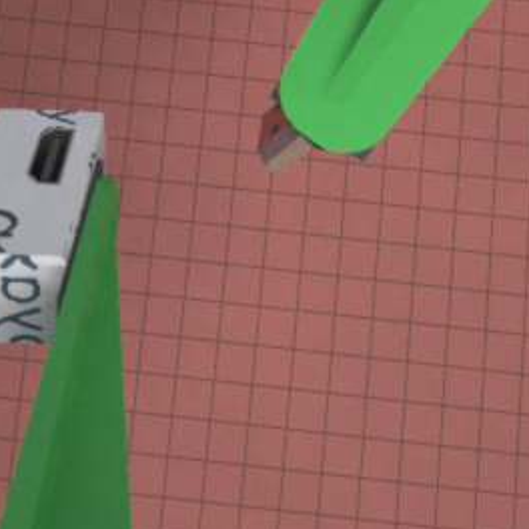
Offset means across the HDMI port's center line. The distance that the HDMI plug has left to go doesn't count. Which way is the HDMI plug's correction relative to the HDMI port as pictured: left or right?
Left

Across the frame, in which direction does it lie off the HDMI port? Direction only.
right

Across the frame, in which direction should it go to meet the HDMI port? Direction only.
left

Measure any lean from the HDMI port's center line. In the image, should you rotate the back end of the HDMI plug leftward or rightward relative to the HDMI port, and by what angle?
Leftward, 38°

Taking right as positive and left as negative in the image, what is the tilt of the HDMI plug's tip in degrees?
-38°

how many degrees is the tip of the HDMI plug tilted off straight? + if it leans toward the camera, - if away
-12°

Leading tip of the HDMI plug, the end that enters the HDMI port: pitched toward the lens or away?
Away

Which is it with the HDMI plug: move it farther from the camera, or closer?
Move it closer to the camera, 0.9 mm.

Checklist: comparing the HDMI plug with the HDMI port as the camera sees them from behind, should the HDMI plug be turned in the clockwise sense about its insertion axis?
No

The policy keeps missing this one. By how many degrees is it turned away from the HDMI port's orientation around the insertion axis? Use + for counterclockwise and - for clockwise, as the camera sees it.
-6°
